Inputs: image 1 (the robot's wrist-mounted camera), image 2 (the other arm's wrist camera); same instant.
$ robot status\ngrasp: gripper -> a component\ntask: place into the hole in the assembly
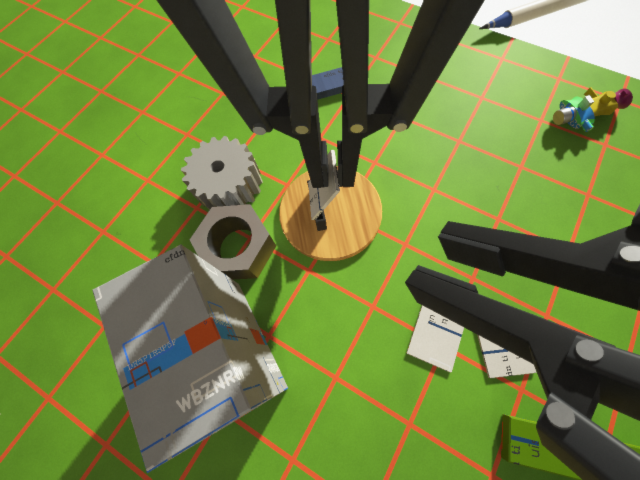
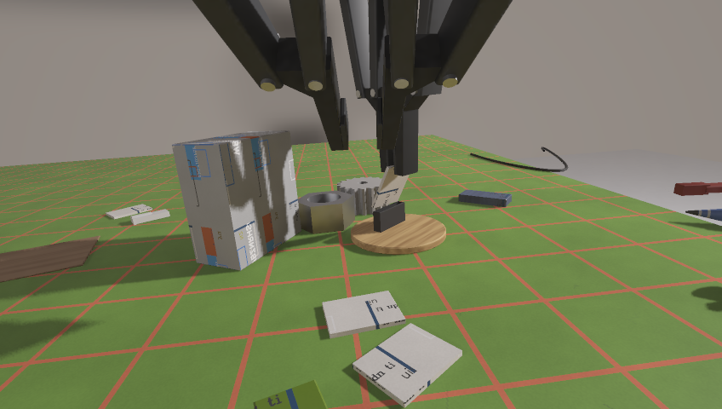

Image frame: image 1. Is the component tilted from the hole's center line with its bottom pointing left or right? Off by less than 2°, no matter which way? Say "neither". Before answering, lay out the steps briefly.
Bottom at x=311, y=201
30 mm back along its center line: x=333, y=172
If it were straight, that would be at x=305, y=173
The difference has a component of 28.3 px right
At about 2.04 px/mm, that's 28.3 / 2.04 = 13.9 mm
Its upper end leans asin(13.9 / 30) = 28° that way, so its bottom points left
Final answer: Left
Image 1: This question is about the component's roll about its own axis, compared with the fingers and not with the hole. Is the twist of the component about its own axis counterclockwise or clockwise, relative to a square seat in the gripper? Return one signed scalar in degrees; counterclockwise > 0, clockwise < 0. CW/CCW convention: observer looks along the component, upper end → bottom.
7
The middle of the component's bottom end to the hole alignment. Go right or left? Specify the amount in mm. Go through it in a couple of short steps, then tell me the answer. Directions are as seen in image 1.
Bottom at x=311, y=201, hole at x=316, y=199
Gap along the axis ≈ 1.7 mm
Pushed straight in, it lands at x=311, y=202
Its miss has a component of 4.9 px left
Scale that way ≈ 1.73 px/mm
Offset = 4.9 / 1.73 = 2.8 mm
Final answer: Right, 2.8 mm
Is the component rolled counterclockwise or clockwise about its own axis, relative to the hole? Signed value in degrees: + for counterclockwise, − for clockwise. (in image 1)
-6
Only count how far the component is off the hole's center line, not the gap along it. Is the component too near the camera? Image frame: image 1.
Yes
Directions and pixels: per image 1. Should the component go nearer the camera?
No
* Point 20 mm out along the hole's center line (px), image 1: x=312, y=182
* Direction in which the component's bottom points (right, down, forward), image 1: [-0.42, 0.39, 0.82]
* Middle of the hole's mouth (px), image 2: x=389, y=206
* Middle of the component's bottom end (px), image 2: x=384, y=204
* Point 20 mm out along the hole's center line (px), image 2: x=388, y=177
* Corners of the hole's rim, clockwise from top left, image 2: x=375, y=211, x=398, y=201, x=402, y=202, x=379, y=212
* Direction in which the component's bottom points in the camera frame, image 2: [-0.28, 0.77, 0.57]
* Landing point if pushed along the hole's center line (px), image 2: x=384, y=206
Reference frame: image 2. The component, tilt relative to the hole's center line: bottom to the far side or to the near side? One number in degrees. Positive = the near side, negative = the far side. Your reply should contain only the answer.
-19
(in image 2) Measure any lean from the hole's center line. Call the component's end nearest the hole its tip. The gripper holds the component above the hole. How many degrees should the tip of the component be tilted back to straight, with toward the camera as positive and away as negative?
+19°
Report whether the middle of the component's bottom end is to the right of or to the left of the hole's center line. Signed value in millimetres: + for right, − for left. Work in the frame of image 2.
-3.0
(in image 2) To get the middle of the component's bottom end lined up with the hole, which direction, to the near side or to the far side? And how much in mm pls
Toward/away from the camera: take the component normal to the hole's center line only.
Near side, 0.8 mm
